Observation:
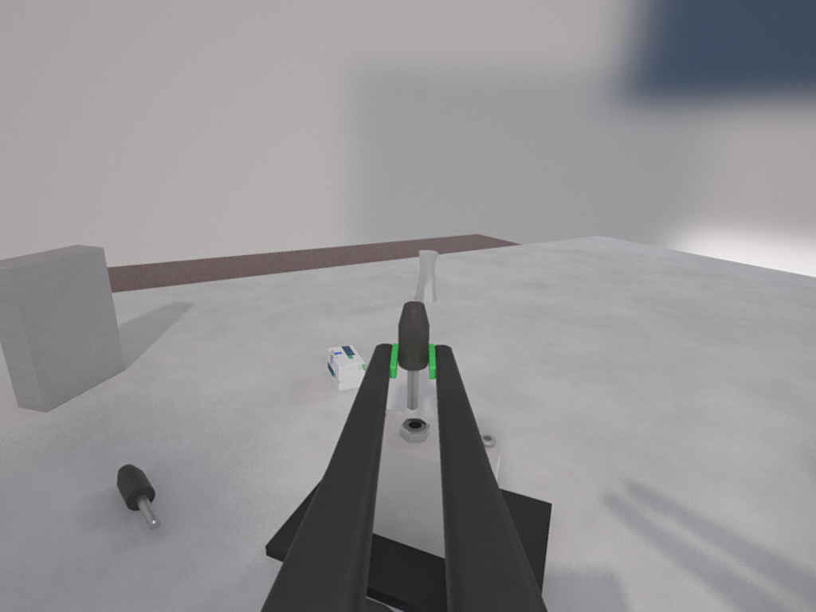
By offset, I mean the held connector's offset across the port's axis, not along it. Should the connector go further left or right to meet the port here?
right
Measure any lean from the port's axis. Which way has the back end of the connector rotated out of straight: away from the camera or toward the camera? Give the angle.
Toward the camera, 4°
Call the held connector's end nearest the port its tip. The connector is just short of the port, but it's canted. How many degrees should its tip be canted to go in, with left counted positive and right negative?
+2°
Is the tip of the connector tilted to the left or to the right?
The tip is tilted to the right.
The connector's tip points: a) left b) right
b
